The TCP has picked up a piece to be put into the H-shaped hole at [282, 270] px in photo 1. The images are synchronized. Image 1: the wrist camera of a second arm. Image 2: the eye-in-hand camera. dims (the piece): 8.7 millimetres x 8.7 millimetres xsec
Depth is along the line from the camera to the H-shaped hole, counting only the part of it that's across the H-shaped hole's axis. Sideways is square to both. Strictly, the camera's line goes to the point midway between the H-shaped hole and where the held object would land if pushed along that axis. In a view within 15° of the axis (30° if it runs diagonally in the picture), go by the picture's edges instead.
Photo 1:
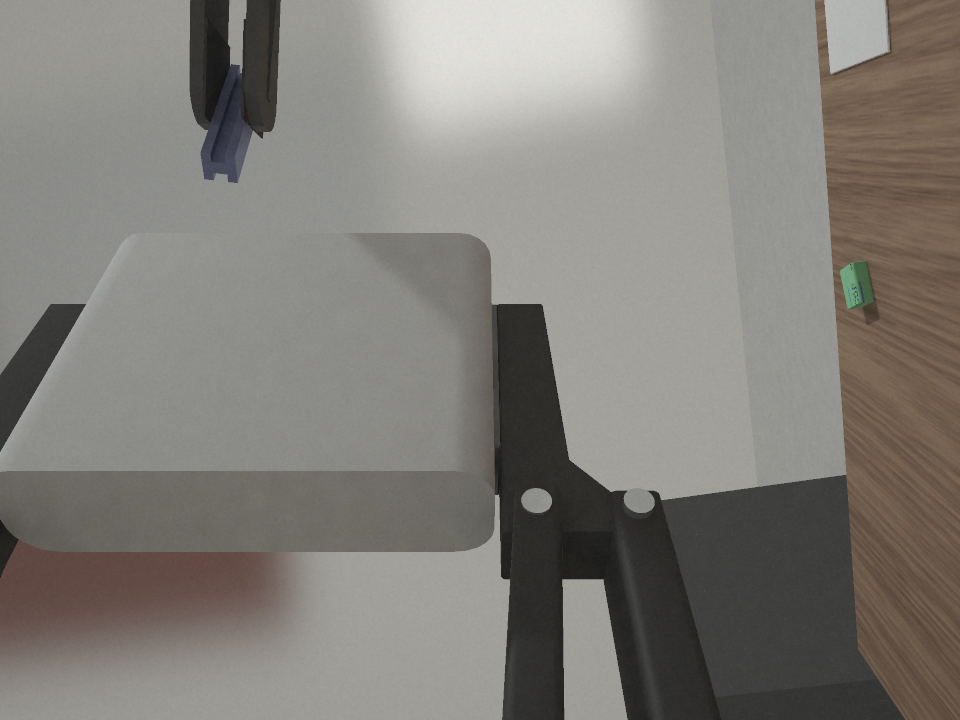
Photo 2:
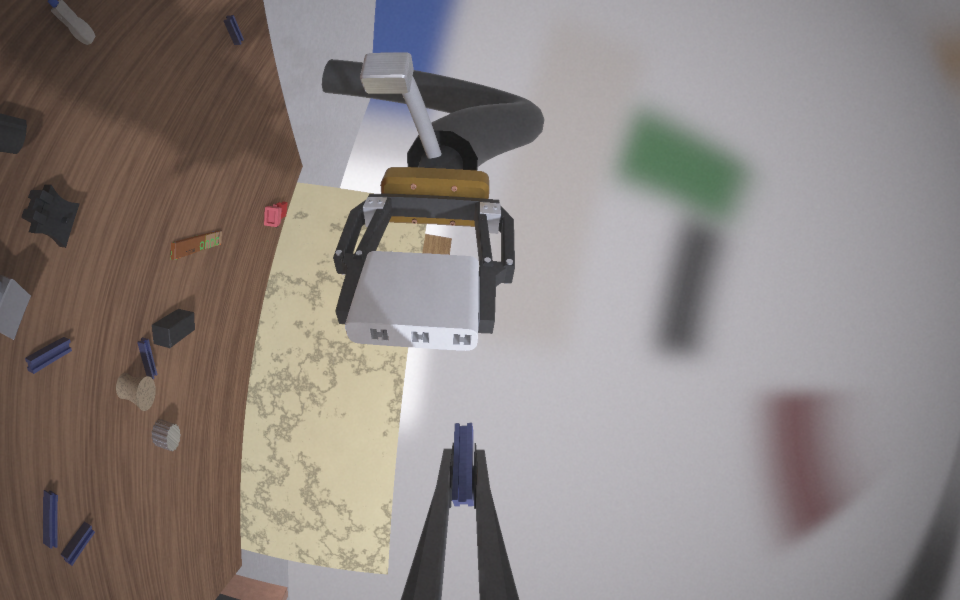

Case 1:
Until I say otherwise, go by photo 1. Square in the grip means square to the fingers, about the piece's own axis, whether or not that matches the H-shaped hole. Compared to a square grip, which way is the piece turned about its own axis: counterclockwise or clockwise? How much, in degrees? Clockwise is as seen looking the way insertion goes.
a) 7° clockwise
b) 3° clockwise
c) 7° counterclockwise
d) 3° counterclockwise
c
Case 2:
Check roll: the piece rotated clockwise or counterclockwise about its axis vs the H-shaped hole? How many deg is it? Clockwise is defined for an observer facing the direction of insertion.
9° counterclockwise
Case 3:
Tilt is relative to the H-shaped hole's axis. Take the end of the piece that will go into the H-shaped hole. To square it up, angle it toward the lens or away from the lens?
Toward the lens
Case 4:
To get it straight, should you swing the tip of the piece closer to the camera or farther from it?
closer
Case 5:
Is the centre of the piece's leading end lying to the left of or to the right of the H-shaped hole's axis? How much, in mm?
21.3 mm left
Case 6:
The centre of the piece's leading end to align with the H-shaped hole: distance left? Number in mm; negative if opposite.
-21.3
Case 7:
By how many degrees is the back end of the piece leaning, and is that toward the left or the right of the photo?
4°, toward the left.
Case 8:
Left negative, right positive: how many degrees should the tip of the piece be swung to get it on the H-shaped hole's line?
-4°
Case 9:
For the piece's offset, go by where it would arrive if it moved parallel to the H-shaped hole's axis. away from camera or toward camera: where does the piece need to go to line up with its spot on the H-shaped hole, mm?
toward camera, 16.8 mm
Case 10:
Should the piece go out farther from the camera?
No
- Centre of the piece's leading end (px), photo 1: (219, 168)
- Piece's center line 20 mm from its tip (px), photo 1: (233, 122)
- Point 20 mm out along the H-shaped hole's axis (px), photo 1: (298, 218)
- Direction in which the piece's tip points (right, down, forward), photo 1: [0.00, 0.79, -0.61]
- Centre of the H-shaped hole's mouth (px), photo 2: (420, 337)
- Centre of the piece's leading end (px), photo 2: (464, 427)
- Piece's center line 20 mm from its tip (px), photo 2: (463, 462)
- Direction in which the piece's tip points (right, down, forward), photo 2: [-0.01, -0.61, 0.79]
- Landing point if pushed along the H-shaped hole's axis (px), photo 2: (466, 345)
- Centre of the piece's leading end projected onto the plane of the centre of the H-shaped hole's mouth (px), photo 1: (161, 288)
